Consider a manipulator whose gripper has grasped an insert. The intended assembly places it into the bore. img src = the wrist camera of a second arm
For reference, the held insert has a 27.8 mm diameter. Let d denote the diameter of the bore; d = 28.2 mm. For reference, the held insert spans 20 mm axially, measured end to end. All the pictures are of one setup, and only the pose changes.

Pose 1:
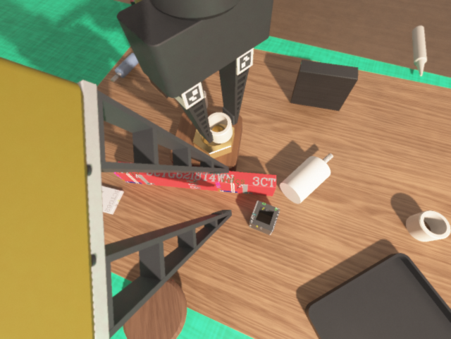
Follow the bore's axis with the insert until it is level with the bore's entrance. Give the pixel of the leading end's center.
[220, 134]
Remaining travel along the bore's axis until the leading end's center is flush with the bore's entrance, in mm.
4.9 mm

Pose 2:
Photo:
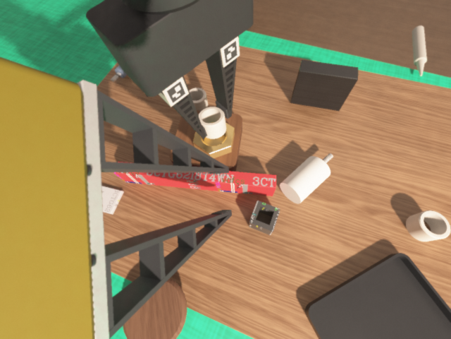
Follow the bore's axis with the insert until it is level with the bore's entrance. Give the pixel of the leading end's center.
[215, 135]
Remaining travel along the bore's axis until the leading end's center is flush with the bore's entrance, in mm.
12.3 mm

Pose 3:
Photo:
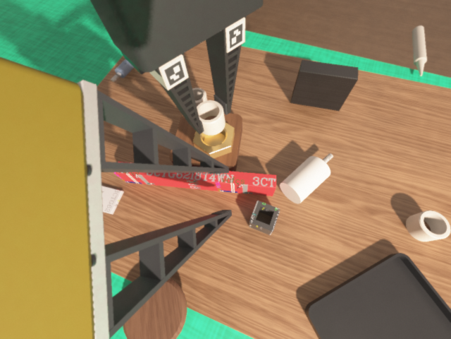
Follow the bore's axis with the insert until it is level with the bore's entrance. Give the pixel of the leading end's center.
[214, 139]
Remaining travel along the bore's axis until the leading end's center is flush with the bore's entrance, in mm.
28.0 mm

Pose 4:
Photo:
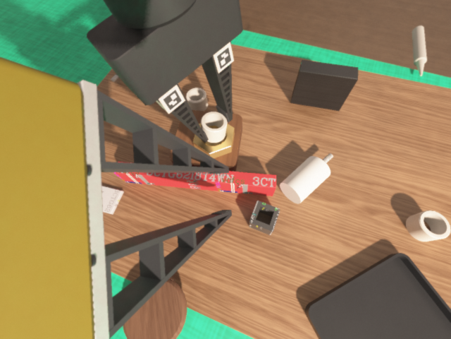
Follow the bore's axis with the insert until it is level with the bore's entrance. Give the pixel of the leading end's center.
[213, 134]
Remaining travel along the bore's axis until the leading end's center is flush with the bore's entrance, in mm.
3.8 mm

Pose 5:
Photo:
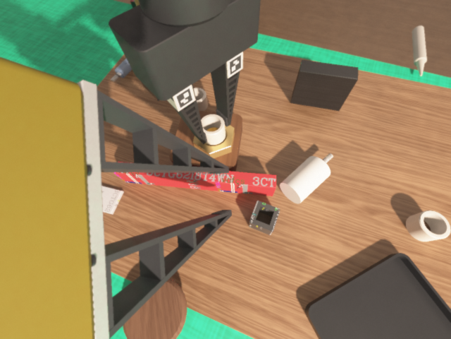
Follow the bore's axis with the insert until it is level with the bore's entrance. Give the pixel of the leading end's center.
[213, 134]
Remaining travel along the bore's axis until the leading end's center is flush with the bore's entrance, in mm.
0.1 mm

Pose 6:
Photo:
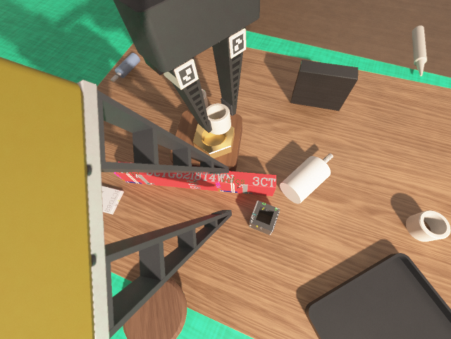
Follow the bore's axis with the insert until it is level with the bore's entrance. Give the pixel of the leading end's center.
[219, 129]
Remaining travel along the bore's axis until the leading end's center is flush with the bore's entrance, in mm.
7.6 mm

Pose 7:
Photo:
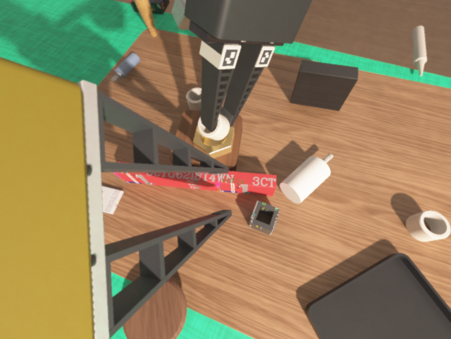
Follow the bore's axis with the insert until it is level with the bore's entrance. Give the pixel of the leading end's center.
[219, 135]
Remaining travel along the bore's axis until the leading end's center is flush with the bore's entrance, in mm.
14.8 mm
